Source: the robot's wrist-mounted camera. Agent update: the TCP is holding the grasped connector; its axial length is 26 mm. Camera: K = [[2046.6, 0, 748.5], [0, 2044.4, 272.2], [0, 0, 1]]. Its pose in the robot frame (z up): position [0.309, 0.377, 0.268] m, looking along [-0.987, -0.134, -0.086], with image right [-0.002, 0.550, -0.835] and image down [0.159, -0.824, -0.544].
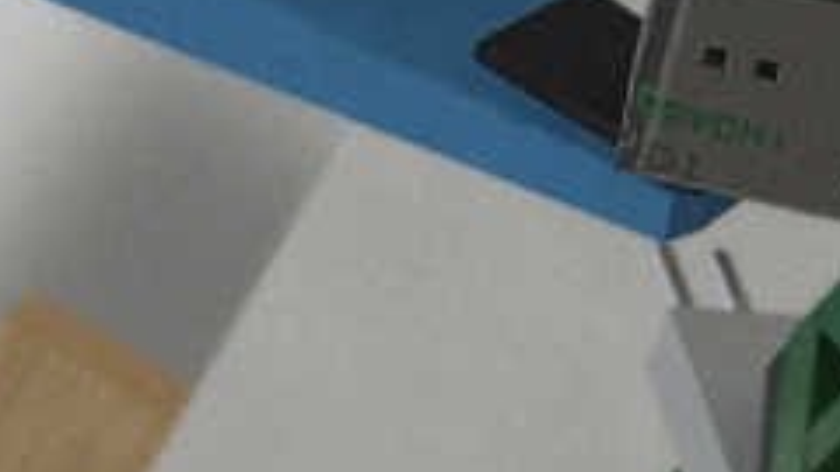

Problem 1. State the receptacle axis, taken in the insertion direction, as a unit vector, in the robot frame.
[-0.87, 0.44, 0.22]

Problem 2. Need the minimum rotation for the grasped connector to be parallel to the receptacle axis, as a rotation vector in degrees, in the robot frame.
[-9, -15, -7]

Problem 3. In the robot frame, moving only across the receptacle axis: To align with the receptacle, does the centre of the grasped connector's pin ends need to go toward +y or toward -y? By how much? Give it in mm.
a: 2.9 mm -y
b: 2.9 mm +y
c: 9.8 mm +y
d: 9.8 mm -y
b

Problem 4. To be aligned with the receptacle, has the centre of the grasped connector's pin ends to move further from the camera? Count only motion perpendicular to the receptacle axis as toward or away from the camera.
No

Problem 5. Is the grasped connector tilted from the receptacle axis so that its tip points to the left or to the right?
Left

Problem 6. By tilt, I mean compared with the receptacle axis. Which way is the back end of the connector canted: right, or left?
It's canted right.

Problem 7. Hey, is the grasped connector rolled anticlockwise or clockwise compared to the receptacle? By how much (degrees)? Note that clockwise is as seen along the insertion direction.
Clockwise, 5°

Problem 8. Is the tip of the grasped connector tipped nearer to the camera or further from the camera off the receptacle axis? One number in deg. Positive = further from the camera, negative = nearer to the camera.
-1

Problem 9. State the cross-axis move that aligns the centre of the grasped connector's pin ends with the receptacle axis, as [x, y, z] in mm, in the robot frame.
[1.3, 2.9, -0.7]

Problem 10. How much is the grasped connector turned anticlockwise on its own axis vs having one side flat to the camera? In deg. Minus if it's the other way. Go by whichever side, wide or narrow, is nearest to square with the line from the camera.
-34

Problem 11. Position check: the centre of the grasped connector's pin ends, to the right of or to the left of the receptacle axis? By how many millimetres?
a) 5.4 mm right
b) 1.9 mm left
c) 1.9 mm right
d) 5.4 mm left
b

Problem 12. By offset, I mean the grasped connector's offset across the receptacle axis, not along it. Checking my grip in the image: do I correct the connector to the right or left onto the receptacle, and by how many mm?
Right, 1.9 mm

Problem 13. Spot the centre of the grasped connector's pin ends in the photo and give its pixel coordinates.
(689, 253)

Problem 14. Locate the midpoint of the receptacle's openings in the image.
(742, 65)

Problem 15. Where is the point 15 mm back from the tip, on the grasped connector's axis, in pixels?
(758, 429)

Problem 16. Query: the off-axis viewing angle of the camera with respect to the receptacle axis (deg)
33°

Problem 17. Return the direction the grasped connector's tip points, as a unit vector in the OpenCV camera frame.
[-0.27, -0.63, 0.73]

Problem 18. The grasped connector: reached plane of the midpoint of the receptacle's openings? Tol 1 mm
No

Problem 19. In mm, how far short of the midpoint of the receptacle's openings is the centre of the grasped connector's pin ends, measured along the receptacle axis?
16.8 mm

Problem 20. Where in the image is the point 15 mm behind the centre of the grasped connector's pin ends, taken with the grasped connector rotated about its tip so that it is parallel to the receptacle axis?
(667, 427)

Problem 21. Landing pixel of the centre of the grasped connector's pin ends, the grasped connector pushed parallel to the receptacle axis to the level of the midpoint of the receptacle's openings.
(709, 95)
